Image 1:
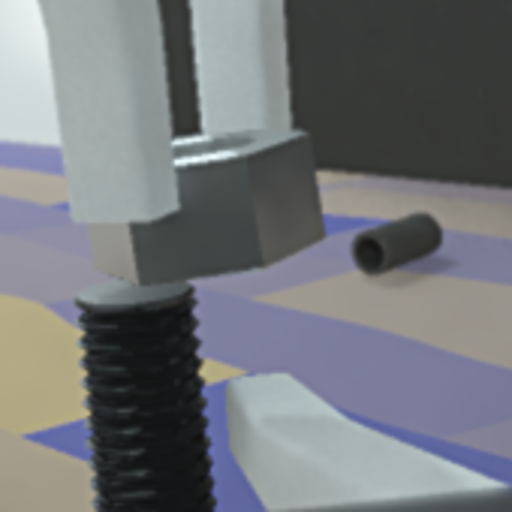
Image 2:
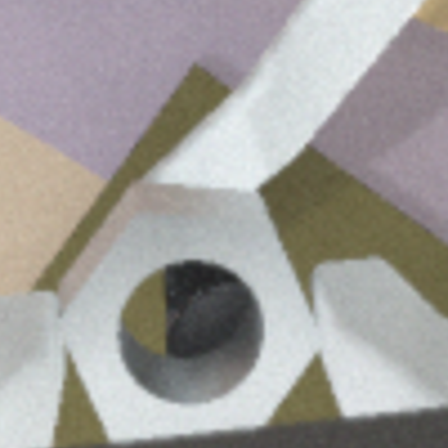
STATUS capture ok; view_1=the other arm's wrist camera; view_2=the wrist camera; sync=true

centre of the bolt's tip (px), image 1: (134, 290)
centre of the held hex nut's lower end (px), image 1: (209, 256)
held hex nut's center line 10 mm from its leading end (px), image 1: (196, 177)
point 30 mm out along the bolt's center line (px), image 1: (111, 52)
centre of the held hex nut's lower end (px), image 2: (184, 291)
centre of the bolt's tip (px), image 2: (230, 349)
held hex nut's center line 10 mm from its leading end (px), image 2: (189, 321)
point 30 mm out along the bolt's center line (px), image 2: (245, 443)
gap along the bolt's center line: 3 mm
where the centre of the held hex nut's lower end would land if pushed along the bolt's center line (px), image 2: (184, 283)
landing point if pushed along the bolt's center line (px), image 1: (211, 282)

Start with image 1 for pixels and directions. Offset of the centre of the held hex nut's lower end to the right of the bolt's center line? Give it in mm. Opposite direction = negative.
+10

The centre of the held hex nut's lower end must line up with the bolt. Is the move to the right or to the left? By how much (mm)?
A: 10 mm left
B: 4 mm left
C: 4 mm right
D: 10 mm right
A

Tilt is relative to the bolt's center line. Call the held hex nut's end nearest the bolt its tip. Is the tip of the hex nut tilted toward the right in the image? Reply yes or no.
yes

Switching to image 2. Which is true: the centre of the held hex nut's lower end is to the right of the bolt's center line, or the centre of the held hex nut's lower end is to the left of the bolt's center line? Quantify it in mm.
5 mm left

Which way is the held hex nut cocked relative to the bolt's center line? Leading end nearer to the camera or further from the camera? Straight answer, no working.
nearer

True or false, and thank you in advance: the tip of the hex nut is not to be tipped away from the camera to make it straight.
False
